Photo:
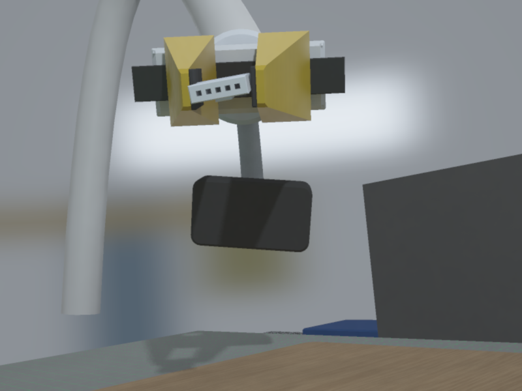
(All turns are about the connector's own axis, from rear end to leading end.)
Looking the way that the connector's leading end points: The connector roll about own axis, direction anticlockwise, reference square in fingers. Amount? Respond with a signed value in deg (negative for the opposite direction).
-8
